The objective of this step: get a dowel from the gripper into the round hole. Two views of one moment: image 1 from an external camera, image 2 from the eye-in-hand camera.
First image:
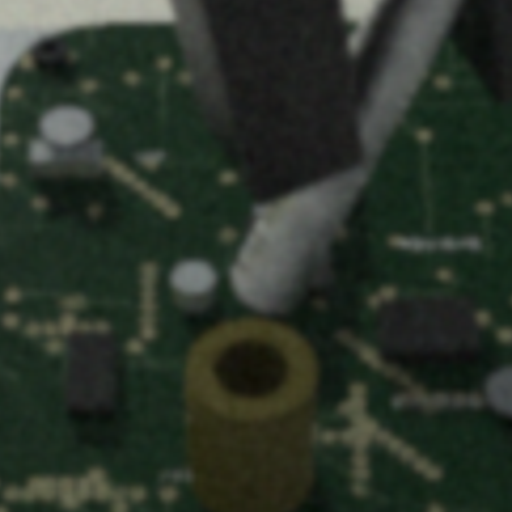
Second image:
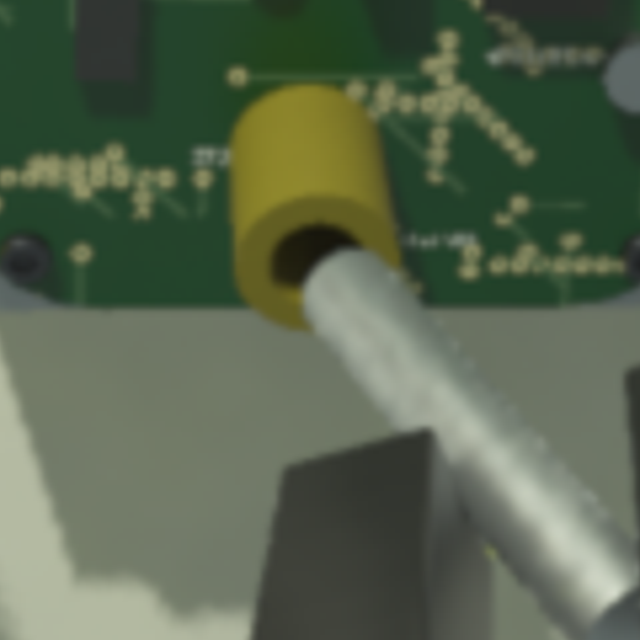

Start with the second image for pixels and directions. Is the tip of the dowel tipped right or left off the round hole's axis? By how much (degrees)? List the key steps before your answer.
Tip at (346, 292)
30 mm back along its center line: (557, 541)
If it were straight, that would be at (381, 591)
The difference has a component of 181.5 px right
At about 17.12 px/mm, that's 181.5 / 17.12 = 10.6 mm
Its tail end leans asin(10.6 / 30) = 21° that way, so its tip points left
Answer: left, 21 degrees
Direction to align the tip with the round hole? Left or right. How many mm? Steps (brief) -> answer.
Tip at (346, 292), round hole at (317, 264)
Gap along the axis ≈ 8.0 mm
Pushed straight in, it lands at (338, 228)
Its miss has a component of 24.8 px right
Scale that way ≈ 13.96 px/mm
Offset = 24.8 / 13.96 = 1.8 mm
Answer: left, 1.8 mm
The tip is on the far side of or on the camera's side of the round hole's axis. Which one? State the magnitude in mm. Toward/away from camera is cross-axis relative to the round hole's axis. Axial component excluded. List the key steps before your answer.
The second image: tip at (346, 292), round hole at (317, 264)
The first image: tip at (266, 285), round hole at (251, 368)
Let g be the gap along the axis, d the offset away from the second image's camera, and s the offset to the right in the second image
s ≈ 1.8 mm
In the second image it looks 2.1 mm out along the axis: 0.56 g + 0.83 d - 0.01 s = 2.1
In the first image it looks 7.5 mm out along the axis: 0.64 g - 0.76 d + 0.12 s = 7.5
Solving: g = 8.0 mm, d = -2.8 mm
Answer: camera's side, 2.8 mm
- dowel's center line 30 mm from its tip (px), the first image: (395, 43)
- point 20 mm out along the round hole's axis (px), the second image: (335, 439)
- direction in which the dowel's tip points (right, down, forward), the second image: [-0.49, -0.33, 0.81]
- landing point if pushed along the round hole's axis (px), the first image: (265, 343)
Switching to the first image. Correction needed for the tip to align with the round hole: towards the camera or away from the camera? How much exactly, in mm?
towards, 3.1 mm
